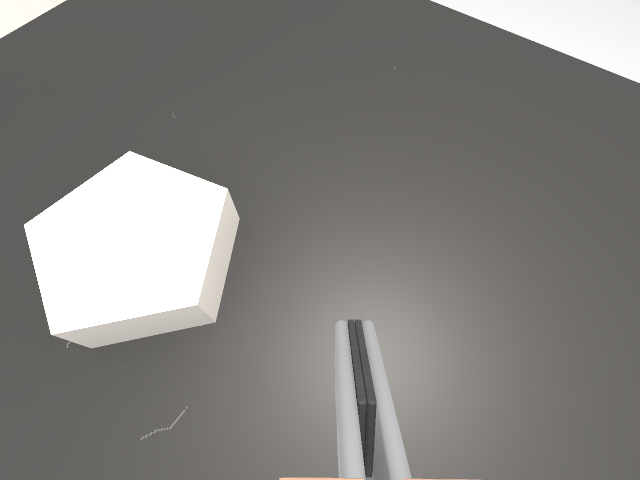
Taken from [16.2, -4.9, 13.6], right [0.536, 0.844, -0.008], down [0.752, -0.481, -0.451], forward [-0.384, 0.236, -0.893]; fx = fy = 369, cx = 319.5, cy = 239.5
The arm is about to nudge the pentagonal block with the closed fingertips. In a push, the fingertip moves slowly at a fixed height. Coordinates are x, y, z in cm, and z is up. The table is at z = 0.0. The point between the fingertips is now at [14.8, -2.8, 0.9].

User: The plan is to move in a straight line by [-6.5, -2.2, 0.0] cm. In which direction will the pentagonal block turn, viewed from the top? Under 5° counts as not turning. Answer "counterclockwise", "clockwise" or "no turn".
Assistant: counterclockwise

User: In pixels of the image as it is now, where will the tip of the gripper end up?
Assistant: [209, 235]

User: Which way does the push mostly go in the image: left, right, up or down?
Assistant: left
